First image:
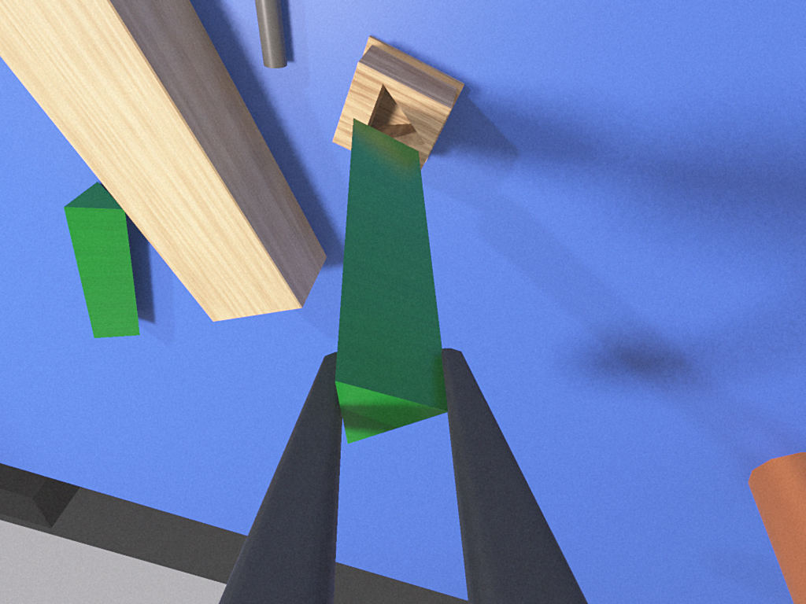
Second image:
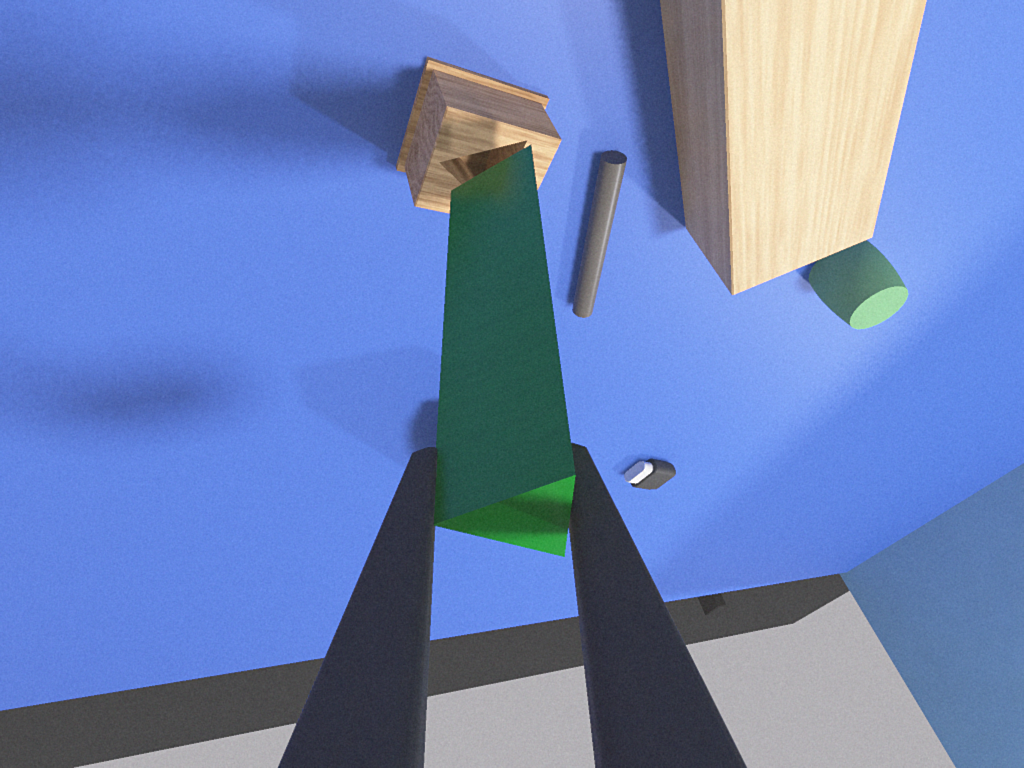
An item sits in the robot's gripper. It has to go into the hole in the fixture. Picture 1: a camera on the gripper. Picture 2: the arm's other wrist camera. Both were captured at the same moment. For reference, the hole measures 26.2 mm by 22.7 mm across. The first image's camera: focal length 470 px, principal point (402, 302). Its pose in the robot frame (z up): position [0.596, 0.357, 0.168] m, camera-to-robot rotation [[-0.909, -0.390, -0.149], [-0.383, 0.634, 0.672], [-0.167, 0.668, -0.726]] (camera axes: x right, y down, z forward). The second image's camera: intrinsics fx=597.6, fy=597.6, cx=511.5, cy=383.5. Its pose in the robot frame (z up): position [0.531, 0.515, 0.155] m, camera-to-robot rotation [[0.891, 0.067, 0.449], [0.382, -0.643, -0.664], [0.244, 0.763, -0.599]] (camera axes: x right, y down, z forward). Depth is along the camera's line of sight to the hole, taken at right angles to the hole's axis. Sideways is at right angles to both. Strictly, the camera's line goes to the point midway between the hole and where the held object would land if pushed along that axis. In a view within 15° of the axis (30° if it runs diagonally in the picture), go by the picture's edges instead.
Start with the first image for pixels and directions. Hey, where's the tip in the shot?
(377, 152)

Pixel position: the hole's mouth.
(389, 126)

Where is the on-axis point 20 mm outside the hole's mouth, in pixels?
(377, 149)

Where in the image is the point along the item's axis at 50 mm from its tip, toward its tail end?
(377, 243)

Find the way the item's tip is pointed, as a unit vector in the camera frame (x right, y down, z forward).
[-0.04, -0.73, 0.68]

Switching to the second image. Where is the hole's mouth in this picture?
(487, 174)

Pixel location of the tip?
(503, 189)

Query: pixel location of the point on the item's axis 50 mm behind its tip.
(510, 305)

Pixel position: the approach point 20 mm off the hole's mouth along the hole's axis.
(503, 214)

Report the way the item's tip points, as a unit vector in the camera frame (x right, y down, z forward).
[-0.04, -0.73, 0.68]

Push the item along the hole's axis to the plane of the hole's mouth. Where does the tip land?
(492, 162)

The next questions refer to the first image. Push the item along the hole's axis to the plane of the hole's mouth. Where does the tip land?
(384, 135)

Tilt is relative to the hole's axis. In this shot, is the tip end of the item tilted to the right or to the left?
It's tilted to the left.

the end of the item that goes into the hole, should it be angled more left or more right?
right

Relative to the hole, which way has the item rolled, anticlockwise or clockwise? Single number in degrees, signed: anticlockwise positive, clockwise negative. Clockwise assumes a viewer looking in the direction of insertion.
22.7

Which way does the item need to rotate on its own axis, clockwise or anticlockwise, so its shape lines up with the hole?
Clockwise

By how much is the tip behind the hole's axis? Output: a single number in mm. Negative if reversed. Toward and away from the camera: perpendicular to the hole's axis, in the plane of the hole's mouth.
4

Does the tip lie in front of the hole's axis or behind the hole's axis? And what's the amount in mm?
Behind, 4 mm
